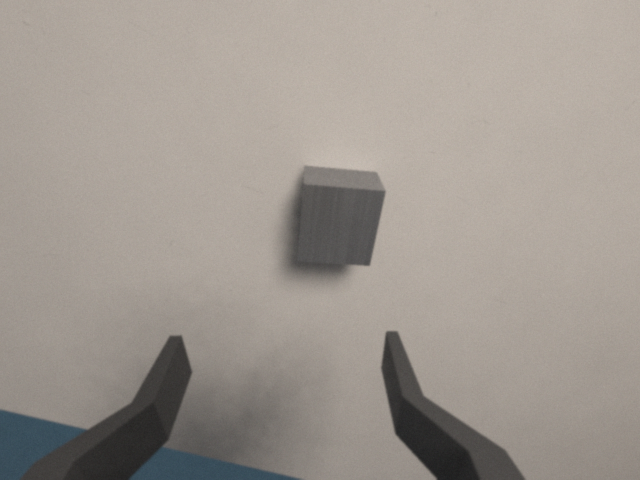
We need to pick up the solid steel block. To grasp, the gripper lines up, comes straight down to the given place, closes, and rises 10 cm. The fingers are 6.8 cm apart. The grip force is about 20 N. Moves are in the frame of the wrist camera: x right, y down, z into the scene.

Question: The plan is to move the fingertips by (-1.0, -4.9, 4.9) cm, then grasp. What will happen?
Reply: A finger hits the solid steel block on the way in.

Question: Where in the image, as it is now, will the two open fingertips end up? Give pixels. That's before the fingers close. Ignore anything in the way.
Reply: (206, 220) and (344, 219)

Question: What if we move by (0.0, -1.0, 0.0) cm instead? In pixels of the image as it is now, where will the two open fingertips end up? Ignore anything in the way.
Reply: (188, 326) and (384, 322)

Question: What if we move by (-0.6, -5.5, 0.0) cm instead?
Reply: (170, 196) and (366, 194)

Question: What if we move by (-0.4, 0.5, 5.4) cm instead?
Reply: (221, 329) and (356, 326)

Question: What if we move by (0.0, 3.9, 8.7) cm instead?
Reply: (242, 370) and (356, 368)
